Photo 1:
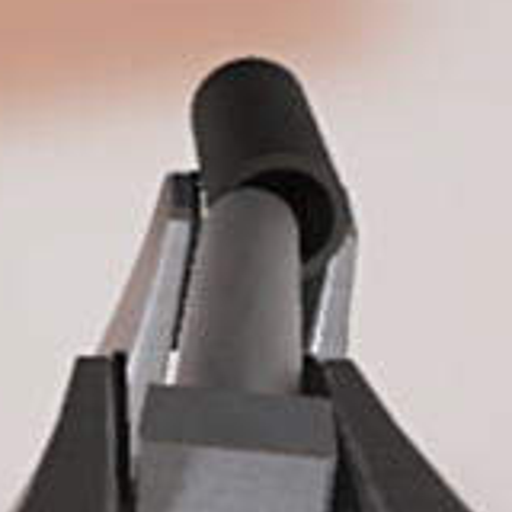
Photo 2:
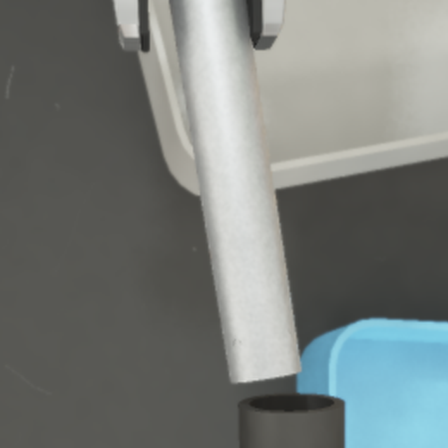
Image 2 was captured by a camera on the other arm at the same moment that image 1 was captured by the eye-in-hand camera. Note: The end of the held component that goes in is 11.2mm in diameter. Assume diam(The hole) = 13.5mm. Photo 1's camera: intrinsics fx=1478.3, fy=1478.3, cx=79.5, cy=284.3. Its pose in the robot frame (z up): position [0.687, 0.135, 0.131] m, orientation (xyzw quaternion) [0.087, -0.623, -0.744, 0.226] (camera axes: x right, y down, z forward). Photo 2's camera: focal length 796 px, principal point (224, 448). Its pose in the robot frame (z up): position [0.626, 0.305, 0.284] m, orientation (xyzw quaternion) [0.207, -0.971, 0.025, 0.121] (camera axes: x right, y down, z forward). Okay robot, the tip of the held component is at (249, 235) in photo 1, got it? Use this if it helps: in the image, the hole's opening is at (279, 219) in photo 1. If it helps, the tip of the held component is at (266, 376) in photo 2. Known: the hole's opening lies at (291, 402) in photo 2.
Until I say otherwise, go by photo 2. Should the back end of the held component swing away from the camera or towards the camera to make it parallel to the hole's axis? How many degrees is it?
towards, 6°
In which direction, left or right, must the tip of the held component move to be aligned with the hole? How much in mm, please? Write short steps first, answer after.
Tip at (266, 376), hole at (291, 402)
Gap along the axis ≈ 4.3 mm
Pushed straight in, it lands at (266, 404)
Its miss has a component of 25.1 px left
Scale that way ≈ 6.35 px/mm
Offset = 25.1 / 6.35 = 4.0 mm
=> right, 4.0 mm
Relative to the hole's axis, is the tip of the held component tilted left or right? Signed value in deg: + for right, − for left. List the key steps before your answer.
Tip at (266, 376)
50 mm back along its center line: (213, 40)
If it were straight, that would be at (260, 23)
The difference has a component of 48.3 px left
At about 6.92 px/mm, that's 48.3 / 6.92 = 7.0 mm
Its back end leans asin(7.0 / 50) = 8° that way, so its tip points right
=> 8
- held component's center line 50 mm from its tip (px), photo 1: (236, 403)
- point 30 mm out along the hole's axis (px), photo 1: (313, 336)
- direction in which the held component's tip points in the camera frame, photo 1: [0.13, -0.32, 0.94]
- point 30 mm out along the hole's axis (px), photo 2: (289, 204)
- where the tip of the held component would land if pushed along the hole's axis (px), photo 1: (245, 221)
